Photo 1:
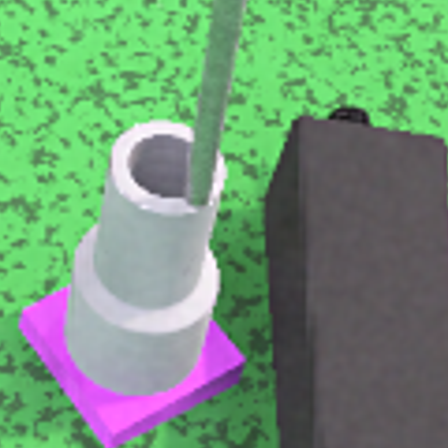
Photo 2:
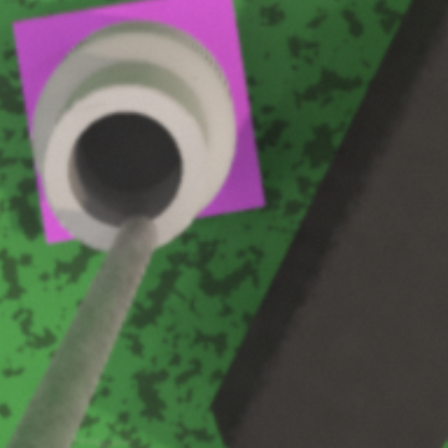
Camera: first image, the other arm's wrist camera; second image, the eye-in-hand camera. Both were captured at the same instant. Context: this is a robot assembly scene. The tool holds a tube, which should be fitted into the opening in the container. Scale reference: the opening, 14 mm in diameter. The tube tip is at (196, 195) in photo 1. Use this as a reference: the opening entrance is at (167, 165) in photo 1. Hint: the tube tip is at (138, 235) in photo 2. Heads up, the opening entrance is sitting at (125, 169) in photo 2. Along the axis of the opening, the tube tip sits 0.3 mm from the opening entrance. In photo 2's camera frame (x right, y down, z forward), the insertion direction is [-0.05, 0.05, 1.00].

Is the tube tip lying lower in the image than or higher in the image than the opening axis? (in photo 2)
lower
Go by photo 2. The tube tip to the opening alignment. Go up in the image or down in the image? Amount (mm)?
up, 7.9 mm
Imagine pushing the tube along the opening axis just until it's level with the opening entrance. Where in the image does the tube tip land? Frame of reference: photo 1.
(196, 196)
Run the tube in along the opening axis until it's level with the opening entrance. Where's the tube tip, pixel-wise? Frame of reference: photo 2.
(138, 234)
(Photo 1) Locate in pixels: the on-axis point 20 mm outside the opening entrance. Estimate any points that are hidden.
(181, 93)
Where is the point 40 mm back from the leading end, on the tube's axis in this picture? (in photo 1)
(220, 55)
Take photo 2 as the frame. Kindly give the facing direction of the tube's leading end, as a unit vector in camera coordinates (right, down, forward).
[0.02, 0.02, 1.00]
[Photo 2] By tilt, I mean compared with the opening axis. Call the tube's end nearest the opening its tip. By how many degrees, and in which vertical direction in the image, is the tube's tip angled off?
2° up
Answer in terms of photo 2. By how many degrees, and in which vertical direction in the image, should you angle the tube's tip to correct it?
2° down
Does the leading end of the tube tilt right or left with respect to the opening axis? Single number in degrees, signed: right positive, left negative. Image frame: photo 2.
4
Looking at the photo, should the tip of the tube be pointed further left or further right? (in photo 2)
It should be pointed further left.
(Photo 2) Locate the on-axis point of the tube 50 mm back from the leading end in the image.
(89, 339)
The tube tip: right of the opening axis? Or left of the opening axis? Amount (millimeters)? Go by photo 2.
right, 1.6 mm
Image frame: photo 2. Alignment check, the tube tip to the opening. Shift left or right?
left
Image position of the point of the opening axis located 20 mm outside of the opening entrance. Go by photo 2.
(119, 194)
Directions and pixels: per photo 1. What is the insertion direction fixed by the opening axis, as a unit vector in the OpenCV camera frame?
[0.02, 0.66, 0.75]
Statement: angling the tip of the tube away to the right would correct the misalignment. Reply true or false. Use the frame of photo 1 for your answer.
false
